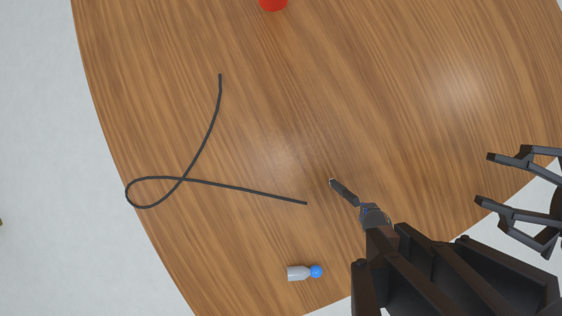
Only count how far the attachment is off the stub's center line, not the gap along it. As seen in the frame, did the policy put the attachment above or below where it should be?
Below
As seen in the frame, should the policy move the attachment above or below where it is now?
Above
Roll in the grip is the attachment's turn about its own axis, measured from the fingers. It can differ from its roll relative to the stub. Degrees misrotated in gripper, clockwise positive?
+8°
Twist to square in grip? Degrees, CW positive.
-8°
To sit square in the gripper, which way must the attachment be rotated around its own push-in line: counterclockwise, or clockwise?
It must be rotated counterclockwise, by 8 degrees.
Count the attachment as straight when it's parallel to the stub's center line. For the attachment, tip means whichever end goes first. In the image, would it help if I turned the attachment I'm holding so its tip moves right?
No
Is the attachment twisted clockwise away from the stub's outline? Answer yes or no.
Yes
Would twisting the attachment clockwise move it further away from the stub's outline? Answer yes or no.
Yes
